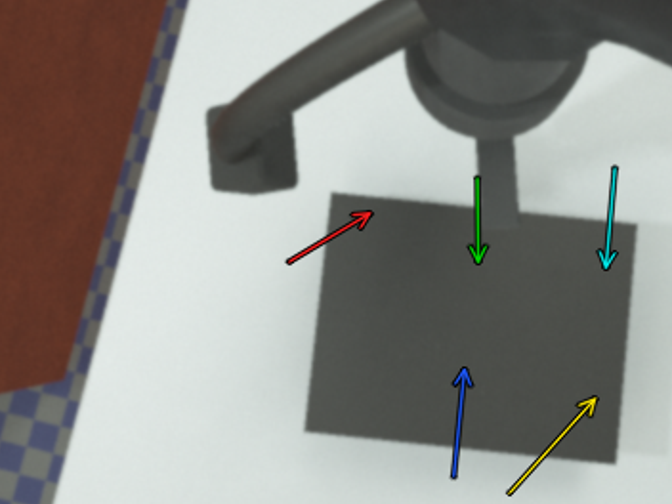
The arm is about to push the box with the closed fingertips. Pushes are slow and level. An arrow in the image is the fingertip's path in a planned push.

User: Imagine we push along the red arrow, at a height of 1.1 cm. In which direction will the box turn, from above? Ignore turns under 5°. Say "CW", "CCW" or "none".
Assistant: CW
